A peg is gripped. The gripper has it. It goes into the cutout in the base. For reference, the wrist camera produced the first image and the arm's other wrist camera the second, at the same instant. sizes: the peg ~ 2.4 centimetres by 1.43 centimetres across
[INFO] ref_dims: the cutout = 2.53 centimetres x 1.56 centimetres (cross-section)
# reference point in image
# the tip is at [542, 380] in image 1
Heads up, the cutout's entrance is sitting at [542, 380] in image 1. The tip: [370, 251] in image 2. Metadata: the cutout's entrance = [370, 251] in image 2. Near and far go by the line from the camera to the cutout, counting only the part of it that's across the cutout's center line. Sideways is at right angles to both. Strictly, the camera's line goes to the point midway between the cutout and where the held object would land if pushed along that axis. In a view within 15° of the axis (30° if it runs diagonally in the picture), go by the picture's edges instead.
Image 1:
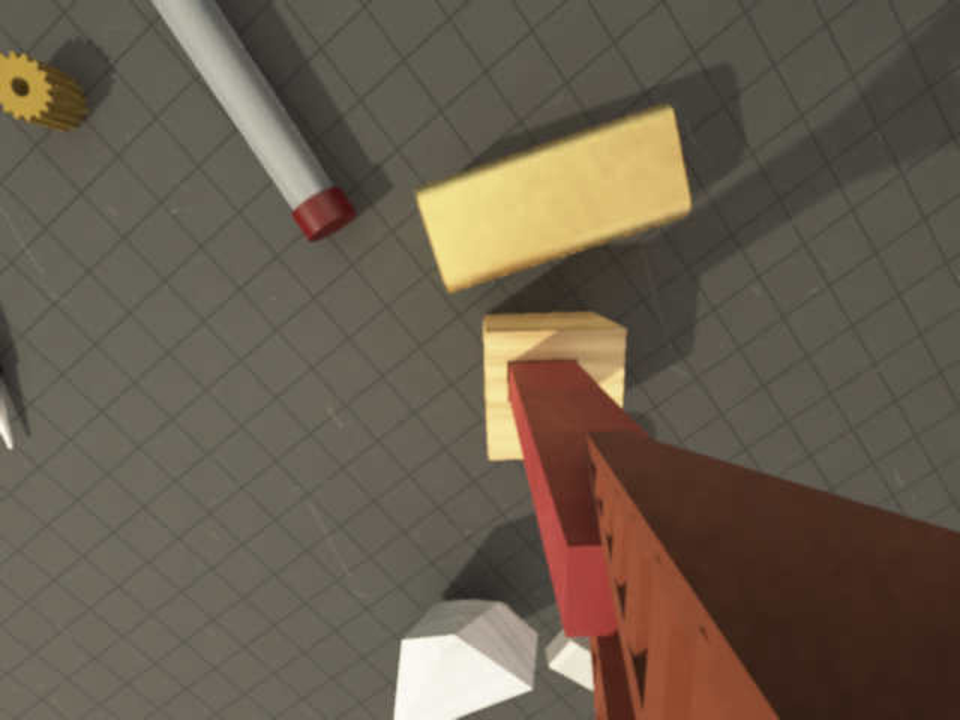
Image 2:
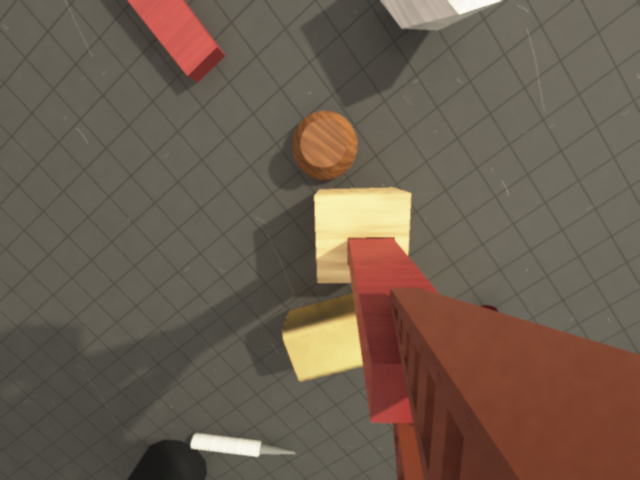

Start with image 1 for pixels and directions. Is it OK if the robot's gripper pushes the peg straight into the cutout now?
Yes. It's lined up and straight, so slide it straight in.

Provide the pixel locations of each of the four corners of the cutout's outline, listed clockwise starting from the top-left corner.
[507, 360], [577, 358], [576, 400], [507, 402]

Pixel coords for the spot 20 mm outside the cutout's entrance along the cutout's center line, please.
[551, 397]

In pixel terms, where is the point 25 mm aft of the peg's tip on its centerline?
[553, 402]

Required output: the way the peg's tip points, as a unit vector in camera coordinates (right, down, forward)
[-0.01, -0.24, 0.97]

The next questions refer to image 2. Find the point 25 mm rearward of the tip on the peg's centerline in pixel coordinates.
[377, 266]

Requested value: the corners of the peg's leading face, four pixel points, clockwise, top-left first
[348, 238], [393, 238], [392, 263], [348, 264]

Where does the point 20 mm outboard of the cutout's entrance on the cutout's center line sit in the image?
[375, 262]

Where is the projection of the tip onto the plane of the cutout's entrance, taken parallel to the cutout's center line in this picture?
[370, 251]

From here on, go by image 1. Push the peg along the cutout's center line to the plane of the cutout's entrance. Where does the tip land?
[542, 380]
